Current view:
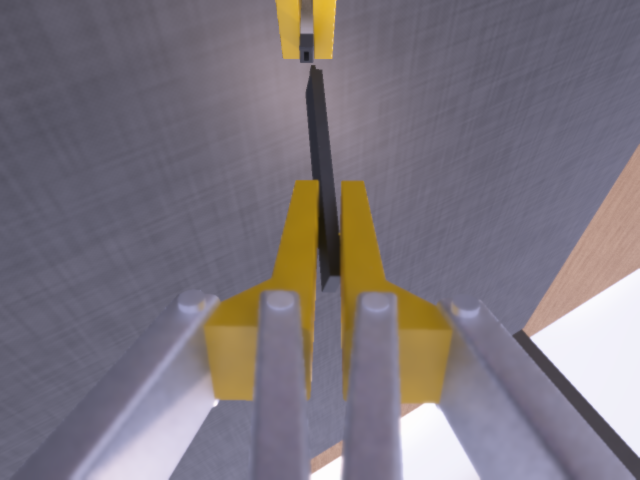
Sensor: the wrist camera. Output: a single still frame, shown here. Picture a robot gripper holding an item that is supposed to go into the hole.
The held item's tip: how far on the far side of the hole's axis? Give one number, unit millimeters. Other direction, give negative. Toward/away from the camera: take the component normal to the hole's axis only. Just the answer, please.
2.6

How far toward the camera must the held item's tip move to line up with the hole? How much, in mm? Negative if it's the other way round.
2.6

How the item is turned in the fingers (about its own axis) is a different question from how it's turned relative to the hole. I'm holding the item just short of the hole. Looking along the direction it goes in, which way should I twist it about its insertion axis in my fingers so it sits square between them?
Counterclockwise

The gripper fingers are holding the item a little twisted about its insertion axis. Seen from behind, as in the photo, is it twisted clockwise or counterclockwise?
Clockwise

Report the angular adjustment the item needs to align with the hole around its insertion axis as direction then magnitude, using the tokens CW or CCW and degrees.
CCW 11

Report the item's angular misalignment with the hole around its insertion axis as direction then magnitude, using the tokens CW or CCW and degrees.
CW 11

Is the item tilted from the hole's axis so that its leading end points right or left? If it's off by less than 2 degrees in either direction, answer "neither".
Left

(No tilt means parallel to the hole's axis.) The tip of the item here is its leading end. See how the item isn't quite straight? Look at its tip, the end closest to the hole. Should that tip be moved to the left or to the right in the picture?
Right

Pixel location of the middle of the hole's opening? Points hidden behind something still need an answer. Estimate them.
(306, 56)

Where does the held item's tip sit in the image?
(312, 68)

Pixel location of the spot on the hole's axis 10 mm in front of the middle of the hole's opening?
(305, 80)

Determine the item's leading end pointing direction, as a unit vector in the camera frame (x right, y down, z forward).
[-0.08, -0.88, 0.46]

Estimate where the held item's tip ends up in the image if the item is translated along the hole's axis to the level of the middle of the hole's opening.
(312, 62)
